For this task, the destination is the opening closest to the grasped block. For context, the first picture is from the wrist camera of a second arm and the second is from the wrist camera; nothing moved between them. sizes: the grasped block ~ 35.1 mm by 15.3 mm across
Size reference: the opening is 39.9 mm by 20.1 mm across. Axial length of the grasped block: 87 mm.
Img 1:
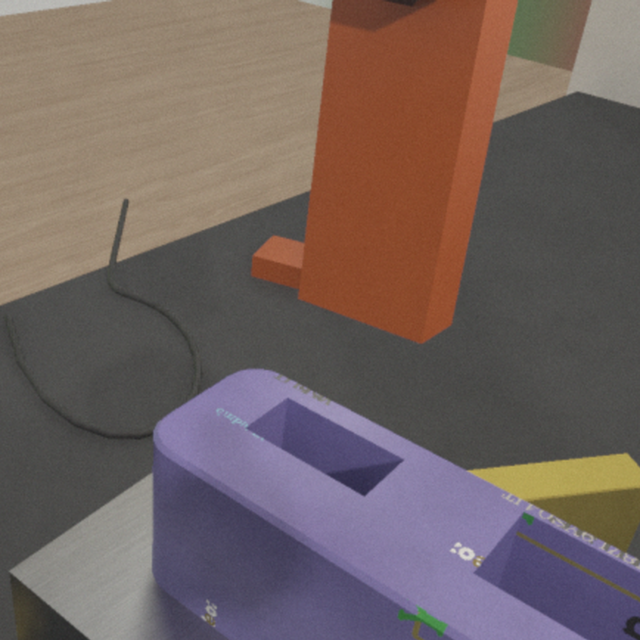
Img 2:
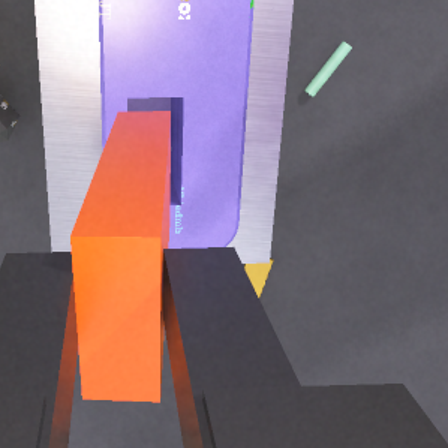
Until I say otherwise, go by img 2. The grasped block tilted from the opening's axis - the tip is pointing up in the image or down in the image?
up

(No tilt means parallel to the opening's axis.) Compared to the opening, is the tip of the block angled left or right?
Right.

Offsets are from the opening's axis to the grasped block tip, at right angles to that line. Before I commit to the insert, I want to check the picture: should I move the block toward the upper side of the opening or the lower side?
Move it toward the lower side in the picture.

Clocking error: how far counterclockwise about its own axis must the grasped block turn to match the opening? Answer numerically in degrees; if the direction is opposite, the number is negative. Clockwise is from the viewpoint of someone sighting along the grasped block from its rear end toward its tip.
-1

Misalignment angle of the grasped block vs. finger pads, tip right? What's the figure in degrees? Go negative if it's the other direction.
6
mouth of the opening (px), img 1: (323, 443)
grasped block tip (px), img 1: (373, 311)
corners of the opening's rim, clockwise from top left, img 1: (244, 428), (287, 397), (404, 459), (364, 496)
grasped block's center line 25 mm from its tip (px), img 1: (388, 215)
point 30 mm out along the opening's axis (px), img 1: (337, 353)
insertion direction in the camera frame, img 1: [-0.05, 0.83, 0.56]
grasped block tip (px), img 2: (145, 169)
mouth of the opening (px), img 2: (155, 153)
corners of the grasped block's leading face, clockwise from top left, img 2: (117, 111), (171, 111), (169, 223), (121, 223)
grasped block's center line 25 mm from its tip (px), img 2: (139, 200)
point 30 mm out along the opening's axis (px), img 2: (160, 175)
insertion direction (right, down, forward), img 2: [0.00, -0.42, 0.91]
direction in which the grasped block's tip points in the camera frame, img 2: [0.10, -0.49, 0.87]
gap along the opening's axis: 42.4 mm
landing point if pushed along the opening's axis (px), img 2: (139, 140)
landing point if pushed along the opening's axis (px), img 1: (350, 442)

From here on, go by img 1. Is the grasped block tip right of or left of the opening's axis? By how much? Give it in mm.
7.2 mm right

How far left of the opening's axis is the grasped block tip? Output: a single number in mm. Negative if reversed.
-7.2
